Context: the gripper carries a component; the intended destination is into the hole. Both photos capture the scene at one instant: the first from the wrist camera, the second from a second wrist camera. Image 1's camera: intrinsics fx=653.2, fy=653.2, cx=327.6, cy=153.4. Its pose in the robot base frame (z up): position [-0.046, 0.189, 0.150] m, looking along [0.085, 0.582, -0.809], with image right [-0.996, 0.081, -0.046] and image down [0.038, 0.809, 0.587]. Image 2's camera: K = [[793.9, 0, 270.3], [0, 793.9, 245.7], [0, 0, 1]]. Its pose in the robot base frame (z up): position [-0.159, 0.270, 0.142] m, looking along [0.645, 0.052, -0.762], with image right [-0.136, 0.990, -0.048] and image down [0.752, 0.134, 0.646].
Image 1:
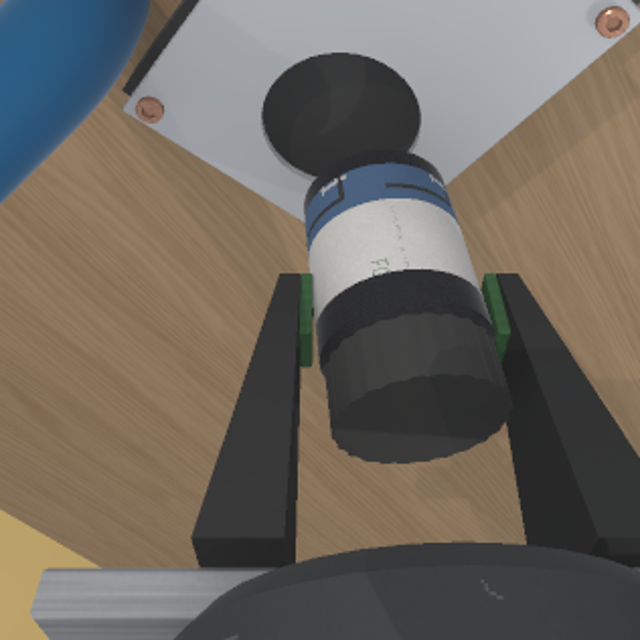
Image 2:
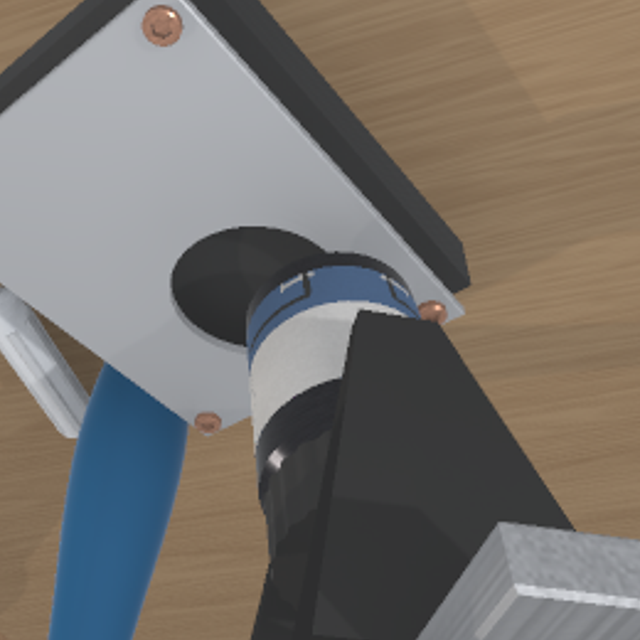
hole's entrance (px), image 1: [340, 124]
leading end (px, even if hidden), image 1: [373, 197]
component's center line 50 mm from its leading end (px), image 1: [413, 383]
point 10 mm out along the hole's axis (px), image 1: [339, 147]
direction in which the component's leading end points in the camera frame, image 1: [-0.10, -0.66, 0.75]
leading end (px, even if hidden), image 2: [329, 316]
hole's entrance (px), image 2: [258, 295]
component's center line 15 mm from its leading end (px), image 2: [340, 365]
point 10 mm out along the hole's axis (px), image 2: [255, 328]
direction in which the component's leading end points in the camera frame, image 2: [-0.07, -0.55, 0.83]
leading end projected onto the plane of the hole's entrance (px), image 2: [329, 279]
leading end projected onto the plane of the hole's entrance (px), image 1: [373, 170]

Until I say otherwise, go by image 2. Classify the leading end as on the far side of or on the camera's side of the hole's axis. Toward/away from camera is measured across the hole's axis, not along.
camera's side

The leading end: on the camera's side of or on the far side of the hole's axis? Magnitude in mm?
camera's side, 6 mm

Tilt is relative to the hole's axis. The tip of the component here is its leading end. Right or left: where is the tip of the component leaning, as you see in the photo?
left

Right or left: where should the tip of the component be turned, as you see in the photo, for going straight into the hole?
right

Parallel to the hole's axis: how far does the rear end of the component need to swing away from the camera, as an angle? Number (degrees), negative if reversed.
7

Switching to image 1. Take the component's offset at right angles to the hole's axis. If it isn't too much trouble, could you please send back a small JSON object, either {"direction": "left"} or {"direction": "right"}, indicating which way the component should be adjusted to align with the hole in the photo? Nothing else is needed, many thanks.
{"direction": "left"}

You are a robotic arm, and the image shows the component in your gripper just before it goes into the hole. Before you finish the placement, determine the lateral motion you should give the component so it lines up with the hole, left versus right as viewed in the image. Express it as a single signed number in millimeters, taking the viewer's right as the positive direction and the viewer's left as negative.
-8 mm

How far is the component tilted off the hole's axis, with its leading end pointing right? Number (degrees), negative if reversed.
-8

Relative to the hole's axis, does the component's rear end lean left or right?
right
